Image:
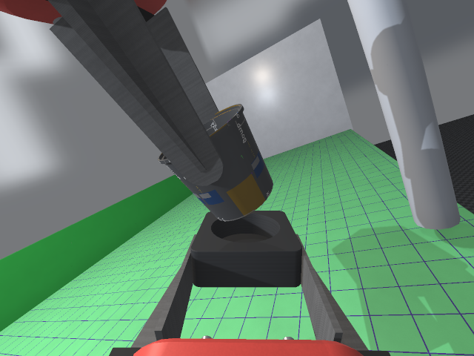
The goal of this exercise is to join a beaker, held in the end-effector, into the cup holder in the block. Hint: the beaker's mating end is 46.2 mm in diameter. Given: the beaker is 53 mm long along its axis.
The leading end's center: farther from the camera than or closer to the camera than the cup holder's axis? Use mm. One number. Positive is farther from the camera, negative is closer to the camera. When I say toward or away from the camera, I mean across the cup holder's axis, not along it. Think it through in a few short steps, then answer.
Leading end at [242, 196], cup holder at [245, 225]
Gap along the axis ≈ 33.7 mm
Pushed straight in, it lands at [243, 240]
Its miss has a component of 15.0 px closer to the camera
Scale that way ≈ 0.57 px/mm
Offset = 15.0 / 0.57 = 26.3 mm
Answer: -26.3
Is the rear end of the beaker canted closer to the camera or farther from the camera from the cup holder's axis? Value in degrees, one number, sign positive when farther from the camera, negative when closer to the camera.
-17
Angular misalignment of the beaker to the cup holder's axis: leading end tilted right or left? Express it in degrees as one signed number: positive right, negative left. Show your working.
Leading end at [242, 196]
20 mm back along its center line: [227, 173]
If it were straight, that would be at [242, 167]
The difference has a component of 14.2 px left
At about 1.5 px/mm, that's 14.2 / 1.5 = 9.5 mm
Its rear end leans asin(9.5 / 20) = 28° that way, so its leading end points right
Answer: 28
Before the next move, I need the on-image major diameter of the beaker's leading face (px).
67
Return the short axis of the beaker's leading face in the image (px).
33
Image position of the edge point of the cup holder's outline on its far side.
[244, 213]
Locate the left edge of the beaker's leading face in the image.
[214, 209]
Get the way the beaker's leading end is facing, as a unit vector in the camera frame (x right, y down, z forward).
[0.50, 0.76, 0.41]
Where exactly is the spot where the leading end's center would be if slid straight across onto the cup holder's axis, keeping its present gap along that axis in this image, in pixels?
[244, 186]
